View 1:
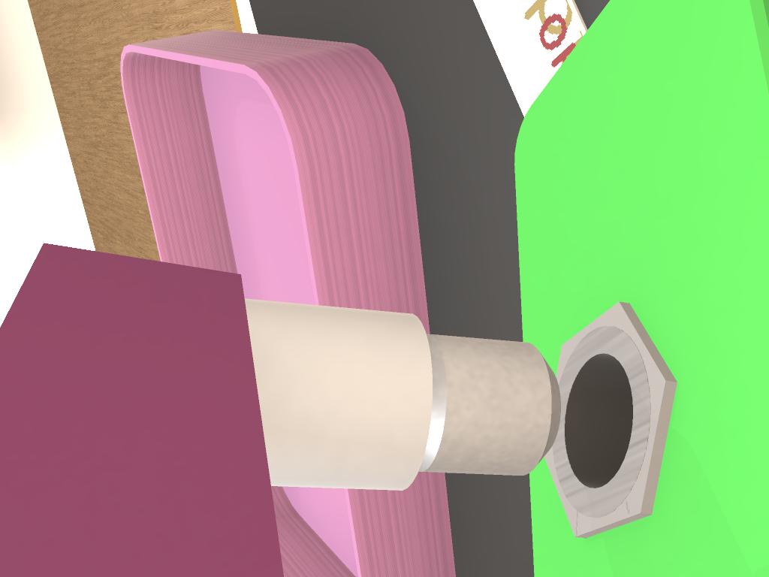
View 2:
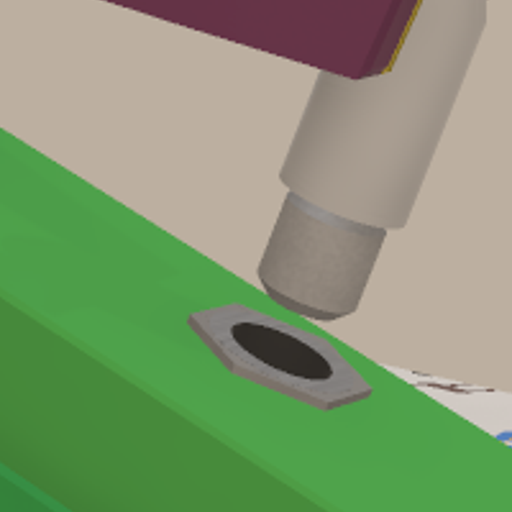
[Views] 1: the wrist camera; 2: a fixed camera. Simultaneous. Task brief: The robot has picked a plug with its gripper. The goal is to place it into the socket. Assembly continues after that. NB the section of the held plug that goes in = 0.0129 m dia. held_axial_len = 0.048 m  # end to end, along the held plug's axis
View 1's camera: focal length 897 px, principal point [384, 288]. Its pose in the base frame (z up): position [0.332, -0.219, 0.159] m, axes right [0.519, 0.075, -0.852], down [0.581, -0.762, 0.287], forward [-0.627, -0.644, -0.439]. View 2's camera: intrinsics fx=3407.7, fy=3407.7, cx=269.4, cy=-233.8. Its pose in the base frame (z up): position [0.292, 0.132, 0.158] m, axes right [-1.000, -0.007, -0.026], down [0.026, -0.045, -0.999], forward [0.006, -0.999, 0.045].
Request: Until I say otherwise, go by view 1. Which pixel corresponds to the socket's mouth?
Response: [596, 420]
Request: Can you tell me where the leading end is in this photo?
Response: [539, 409]
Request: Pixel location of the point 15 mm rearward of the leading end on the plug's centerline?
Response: [393, 400]
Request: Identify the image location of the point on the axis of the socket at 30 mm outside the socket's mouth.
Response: [305, 382]
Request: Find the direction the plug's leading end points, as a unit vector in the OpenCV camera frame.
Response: [0.96, 0.09, 0.27]
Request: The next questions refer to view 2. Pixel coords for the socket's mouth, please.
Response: [281, 351]
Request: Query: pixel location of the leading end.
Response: [301, 303]
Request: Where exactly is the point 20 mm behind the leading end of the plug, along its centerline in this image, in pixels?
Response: [360, 153]
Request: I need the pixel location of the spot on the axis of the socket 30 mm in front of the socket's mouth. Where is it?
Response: [380, 133]
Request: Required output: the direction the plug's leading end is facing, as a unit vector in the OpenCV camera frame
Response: [-0.36, 0.92, 0.14]
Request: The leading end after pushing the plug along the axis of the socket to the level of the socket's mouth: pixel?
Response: [278, 352]
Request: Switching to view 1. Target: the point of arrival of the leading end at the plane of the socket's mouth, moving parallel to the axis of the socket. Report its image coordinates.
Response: [600, 417]
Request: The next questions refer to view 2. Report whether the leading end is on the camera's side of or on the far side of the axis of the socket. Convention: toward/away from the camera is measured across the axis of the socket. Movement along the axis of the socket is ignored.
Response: camera's side
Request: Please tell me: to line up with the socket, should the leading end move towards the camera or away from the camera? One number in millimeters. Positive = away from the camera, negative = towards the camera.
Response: 1
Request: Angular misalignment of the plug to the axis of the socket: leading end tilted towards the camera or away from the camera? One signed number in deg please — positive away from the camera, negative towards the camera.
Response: -2
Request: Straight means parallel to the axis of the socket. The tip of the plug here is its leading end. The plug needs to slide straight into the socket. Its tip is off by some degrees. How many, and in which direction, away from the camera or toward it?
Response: 2 degrees, toward the camera.
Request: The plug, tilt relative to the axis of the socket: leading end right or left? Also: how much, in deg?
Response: 3° right
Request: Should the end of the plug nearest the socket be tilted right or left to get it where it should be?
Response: left
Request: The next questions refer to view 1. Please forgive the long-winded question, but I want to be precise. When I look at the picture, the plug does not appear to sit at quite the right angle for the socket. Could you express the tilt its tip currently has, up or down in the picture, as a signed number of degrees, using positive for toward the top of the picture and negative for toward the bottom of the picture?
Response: +4°
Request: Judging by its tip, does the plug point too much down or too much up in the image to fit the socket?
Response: up
